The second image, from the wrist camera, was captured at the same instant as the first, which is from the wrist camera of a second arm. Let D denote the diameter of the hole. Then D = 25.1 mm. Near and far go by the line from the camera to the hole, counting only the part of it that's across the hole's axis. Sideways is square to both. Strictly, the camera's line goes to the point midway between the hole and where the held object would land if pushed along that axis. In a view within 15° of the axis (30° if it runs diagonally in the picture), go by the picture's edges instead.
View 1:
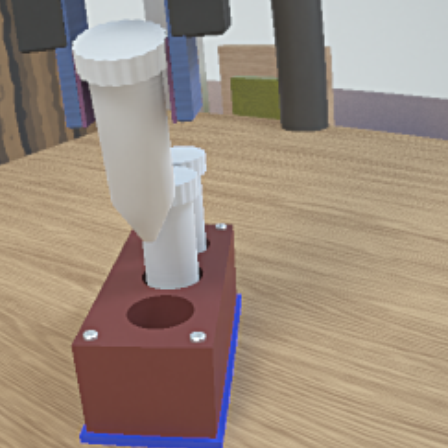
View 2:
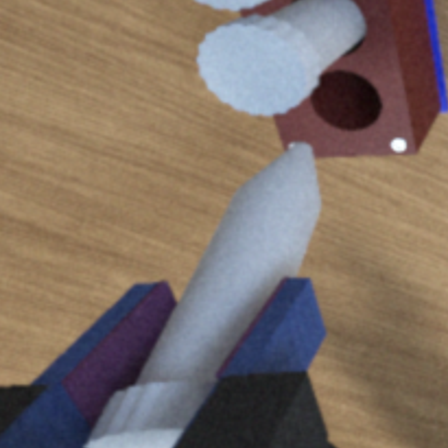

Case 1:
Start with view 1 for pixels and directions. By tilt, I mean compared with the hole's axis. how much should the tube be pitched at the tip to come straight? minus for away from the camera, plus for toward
+20°
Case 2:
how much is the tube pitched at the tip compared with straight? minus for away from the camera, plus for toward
-20°
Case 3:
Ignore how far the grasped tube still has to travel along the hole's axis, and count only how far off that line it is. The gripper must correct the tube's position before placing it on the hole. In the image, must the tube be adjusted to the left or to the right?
To the right
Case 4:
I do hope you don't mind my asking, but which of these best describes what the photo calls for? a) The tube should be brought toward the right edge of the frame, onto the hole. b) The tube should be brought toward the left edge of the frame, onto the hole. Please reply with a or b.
a
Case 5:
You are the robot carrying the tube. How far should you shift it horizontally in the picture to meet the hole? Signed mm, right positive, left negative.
+1.2 mm
